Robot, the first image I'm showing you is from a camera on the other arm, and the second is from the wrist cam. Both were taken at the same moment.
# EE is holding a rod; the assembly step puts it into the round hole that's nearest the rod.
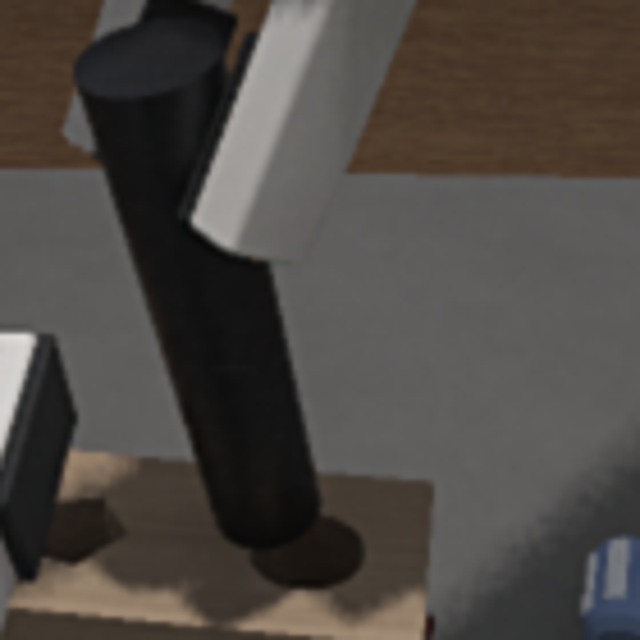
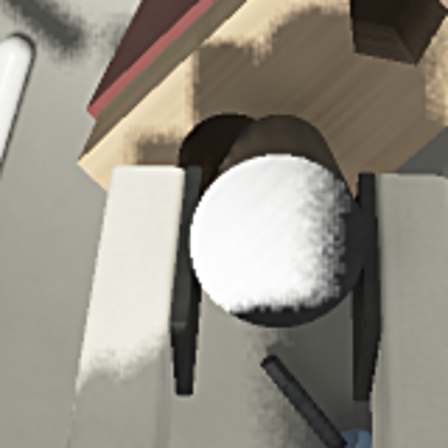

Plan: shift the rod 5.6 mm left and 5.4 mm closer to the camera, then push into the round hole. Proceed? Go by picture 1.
No. That move goes the wrong way. Swing the rod's tail end 9° right and 10° farther from the camera, pivoting on its leading end. Shift the rod 5.6 mm right and 5.4 mm closer to the camera. Then slide it straight in.
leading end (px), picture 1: (267, 507)
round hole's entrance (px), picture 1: (306, 550)
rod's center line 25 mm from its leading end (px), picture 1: (234, 382)
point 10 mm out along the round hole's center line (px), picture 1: (307, 495)
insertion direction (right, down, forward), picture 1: [-0.02, 0.80, 0.60]
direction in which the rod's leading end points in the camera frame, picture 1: [0.14, 0.68, 0.72]
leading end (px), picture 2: (280, 165)
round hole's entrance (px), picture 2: (230, 164)
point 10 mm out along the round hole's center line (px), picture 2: (229, 186)
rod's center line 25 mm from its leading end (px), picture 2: (280, 183)
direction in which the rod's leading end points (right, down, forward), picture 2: [0.07, -0.19, 0.98]
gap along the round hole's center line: 3.6 mm
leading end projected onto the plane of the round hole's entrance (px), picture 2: (280, 158)
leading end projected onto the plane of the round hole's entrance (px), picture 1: (267, 526)
